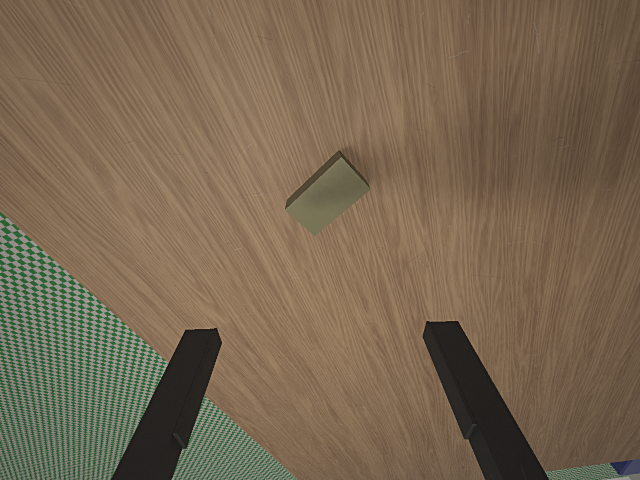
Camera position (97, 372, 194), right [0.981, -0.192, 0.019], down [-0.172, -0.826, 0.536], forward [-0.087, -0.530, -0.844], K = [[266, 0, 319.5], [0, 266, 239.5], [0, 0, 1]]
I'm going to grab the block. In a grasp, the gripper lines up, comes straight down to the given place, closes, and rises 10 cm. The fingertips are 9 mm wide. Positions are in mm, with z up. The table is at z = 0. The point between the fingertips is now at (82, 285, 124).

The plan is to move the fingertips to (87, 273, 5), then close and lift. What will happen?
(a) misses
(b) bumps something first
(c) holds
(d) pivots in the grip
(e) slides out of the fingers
e

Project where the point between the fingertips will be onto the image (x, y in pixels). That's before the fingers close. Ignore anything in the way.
(327, 217)

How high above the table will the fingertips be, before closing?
5 mm
